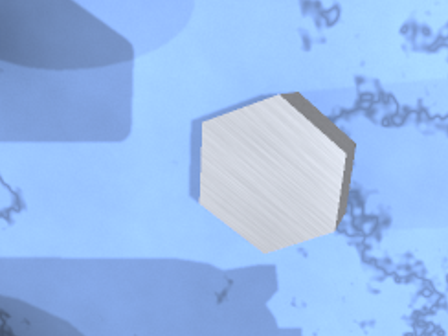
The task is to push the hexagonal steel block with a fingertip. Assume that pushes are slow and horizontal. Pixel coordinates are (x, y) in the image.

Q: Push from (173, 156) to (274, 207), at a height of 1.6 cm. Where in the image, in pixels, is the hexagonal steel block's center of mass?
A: (281, 172)

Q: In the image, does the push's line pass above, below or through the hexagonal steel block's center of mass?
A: Below it

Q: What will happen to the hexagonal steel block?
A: It slides, and turns counterclockwise by about 35° (seen from above).
